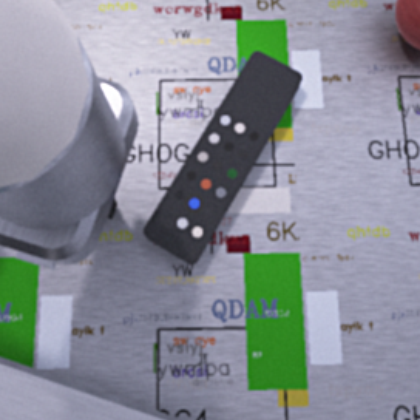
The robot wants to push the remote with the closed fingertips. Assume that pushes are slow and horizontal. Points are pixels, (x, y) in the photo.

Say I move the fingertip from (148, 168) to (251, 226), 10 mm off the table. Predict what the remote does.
It slides, and turns counterclockwise by about 45° (seen from above).
